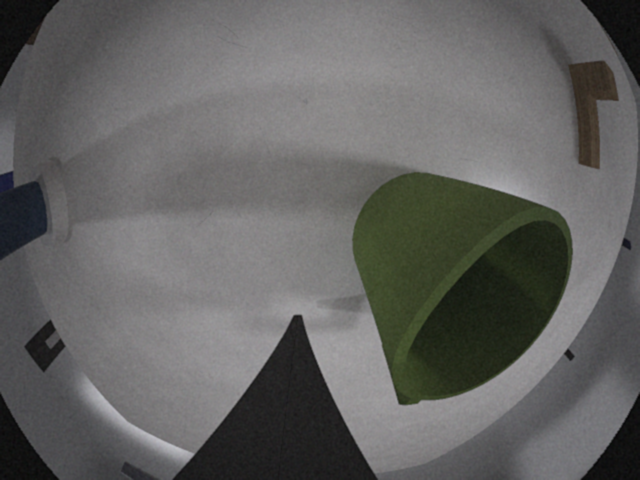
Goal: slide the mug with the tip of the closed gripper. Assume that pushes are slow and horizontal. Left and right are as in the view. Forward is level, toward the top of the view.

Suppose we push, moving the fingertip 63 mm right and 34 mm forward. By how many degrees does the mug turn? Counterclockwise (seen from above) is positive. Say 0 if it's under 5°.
0
